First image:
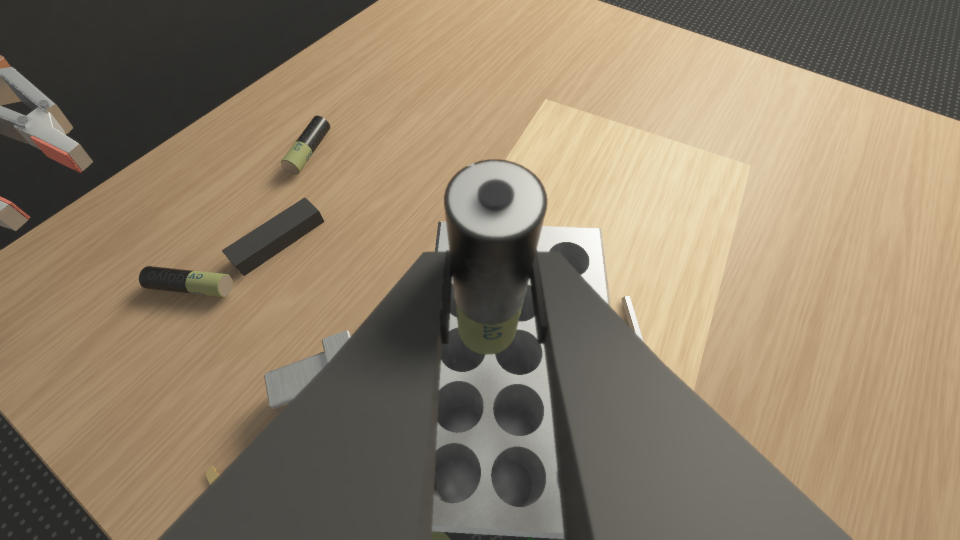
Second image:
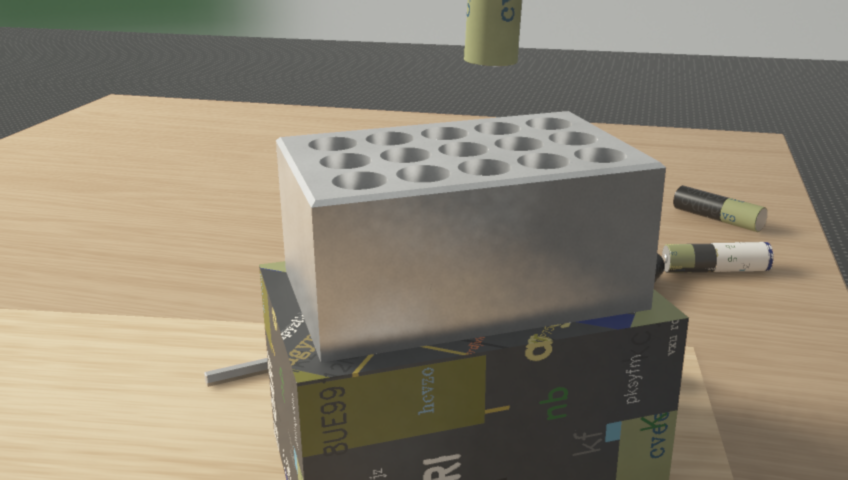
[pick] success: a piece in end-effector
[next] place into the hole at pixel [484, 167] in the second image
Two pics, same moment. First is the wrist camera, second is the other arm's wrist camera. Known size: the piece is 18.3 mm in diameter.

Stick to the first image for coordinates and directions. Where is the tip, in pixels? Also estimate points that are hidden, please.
[487, 326]
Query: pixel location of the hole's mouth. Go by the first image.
[462, 348]
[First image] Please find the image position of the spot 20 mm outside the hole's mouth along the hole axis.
[460, 328]
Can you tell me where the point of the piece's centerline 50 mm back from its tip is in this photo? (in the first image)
[492, 242]
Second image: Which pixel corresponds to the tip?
[490, 61]
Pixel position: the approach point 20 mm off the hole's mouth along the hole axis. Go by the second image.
[485, 110]
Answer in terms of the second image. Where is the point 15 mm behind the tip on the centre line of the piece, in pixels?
[493, 16]
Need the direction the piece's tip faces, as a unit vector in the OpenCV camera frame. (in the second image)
[-0.04, 0.93, 0.38]
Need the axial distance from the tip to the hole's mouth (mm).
34.5 mm
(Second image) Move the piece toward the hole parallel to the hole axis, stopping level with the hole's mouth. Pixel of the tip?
[488, 158]
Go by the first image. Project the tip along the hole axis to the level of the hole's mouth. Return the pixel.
[485, 362]
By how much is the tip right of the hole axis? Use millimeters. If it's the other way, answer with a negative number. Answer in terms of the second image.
+1.4
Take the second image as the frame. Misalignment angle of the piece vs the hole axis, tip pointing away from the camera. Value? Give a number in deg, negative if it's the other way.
-1
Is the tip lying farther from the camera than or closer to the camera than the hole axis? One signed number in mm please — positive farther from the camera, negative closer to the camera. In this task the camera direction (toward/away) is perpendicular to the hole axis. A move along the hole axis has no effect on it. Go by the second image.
+10.3
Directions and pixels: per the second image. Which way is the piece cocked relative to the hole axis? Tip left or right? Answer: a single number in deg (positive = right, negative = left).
-3
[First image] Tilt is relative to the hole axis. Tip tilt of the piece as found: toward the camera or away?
As found, the tip is tilted 3° away from the camera.
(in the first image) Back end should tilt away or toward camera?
away
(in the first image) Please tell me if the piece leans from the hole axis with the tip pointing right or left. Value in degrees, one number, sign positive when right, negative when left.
0
